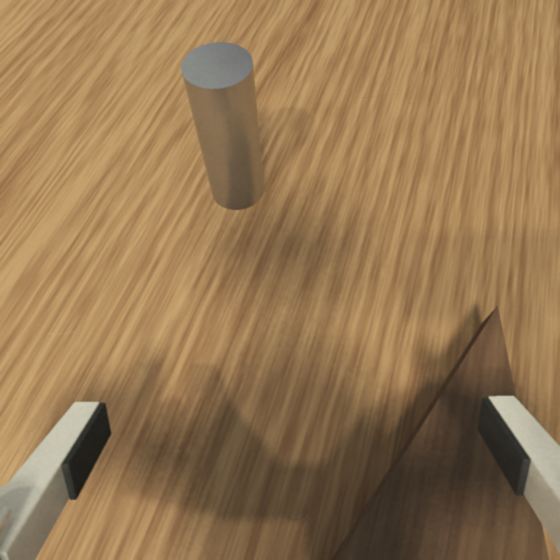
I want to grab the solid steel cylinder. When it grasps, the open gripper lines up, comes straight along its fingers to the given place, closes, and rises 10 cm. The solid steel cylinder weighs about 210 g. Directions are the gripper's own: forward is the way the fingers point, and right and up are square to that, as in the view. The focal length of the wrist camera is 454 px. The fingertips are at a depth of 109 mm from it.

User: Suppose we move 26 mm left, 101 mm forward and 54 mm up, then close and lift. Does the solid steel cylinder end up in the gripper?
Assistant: Yes

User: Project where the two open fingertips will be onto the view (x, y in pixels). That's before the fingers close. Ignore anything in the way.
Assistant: (115, 149) and (333, 143)

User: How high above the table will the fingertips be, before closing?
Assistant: 22 mm
